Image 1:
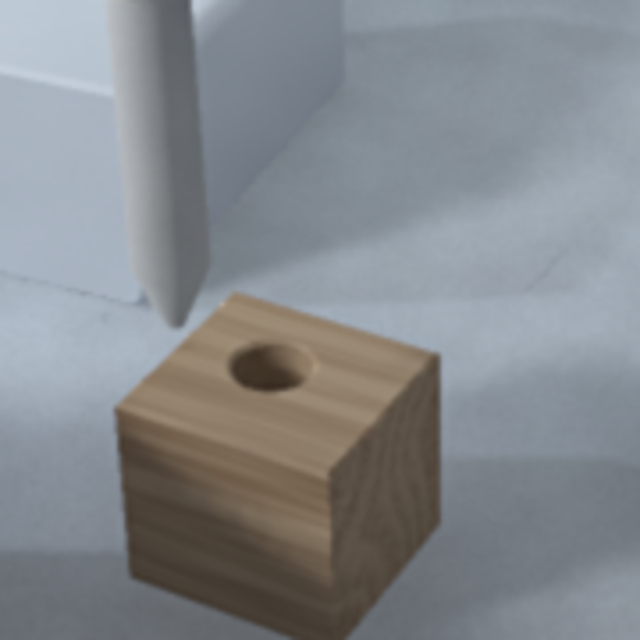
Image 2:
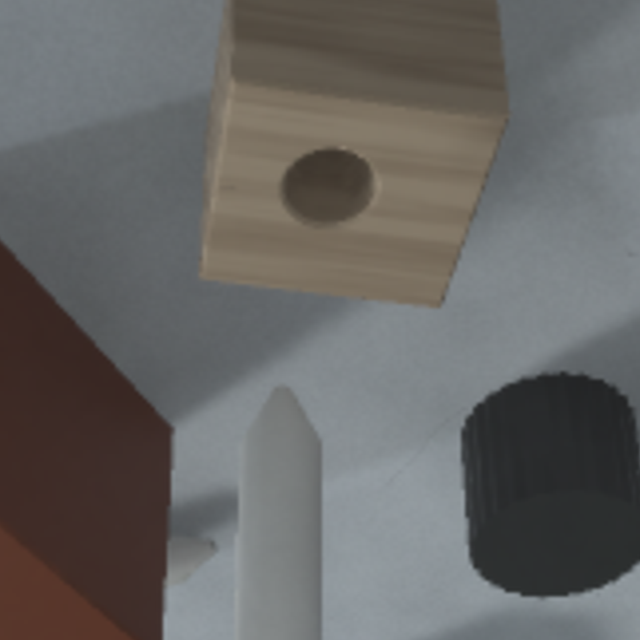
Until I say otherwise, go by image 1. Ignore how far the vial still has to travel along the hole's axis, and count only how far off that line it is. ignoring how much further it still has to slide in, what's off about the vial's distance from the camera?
it's too close

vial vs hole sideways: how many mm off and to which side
11.0 mm, left

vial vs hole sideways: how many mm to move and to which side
11.0 mm, right

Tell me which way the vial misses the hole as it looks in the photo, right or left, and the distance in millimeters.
Left, 11.0 millimeters
